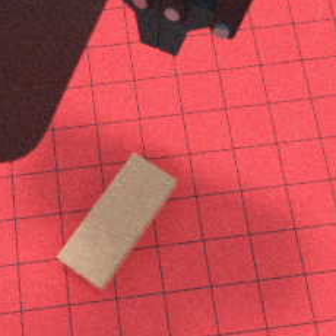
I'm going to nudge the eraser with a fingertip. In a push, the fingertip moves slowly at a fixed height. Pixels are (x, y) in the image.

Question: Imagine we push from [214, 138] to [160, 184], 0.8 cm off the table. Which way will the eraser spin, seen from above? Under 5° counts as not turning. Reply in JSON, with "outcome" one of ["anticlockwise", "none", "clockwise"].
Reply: {"outcome": "none"}
